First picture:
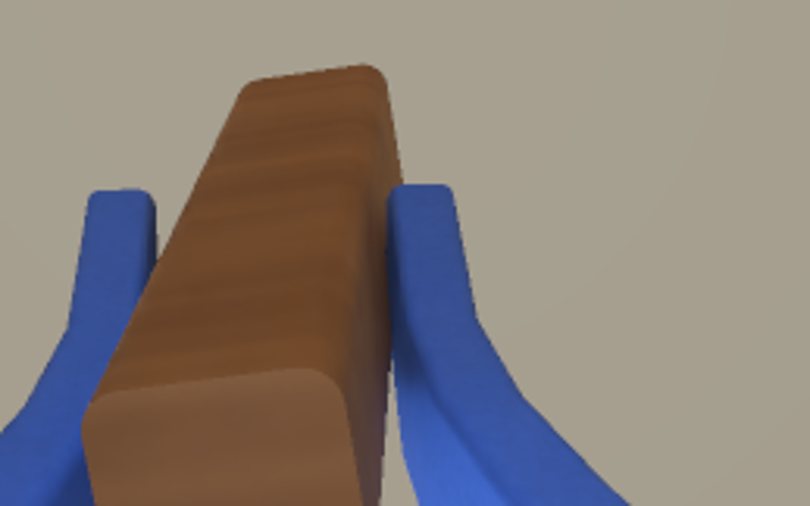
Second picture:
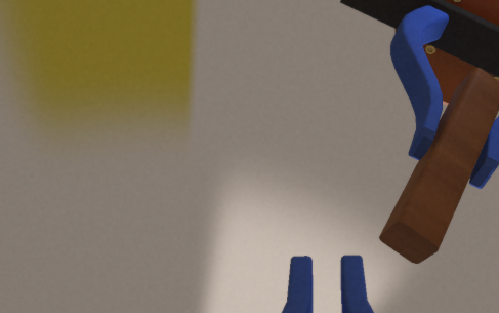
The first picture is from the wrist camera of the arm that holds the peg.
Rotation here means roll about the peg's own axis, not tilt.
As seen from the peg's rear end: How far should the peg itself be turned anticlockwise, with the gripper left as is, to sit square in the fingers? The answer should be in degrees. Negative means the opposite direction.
-9
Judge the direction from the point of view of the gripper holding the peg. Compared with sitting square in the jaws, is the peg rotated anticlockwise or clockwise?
Anticlockwise
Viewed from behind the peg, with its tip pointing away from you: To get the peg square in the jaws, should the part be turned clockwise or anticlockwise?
Clockwise
